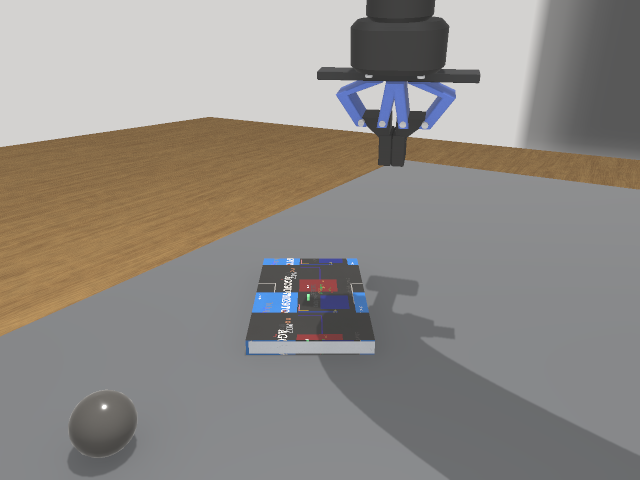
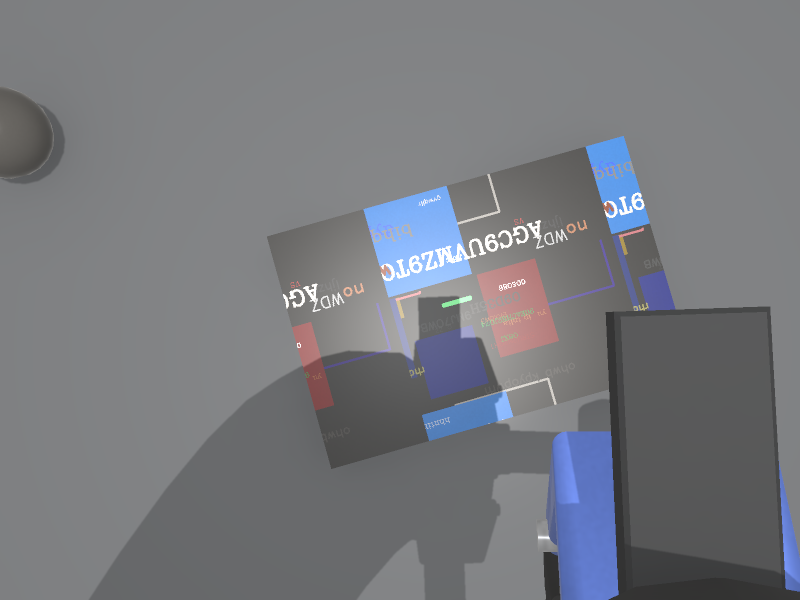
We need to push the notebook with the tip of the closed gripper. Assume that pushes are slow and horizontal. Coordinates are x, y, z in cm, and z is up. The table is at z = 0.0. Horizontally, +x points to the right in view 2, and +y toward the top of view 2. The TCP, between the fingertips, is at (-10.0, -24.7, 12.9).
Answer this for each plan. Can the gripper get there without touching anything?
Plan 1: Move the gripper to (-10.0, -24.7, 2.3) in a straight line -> Yes
